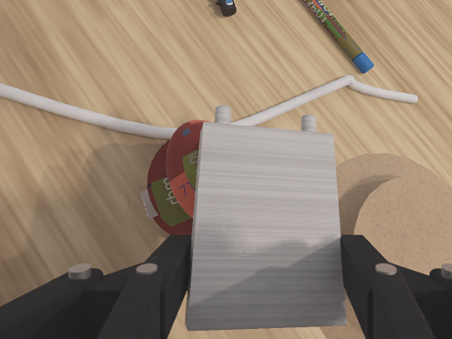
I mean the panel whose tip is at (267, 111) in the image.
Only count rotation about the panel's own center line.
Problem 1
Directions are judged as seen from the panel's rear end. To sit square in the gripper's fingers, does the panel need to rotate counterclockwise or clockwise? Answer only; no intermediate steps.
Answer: Counterclockwise
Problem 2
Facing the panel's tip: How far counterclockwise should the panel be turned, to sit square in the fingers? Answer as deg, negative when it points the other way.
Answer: -14.7
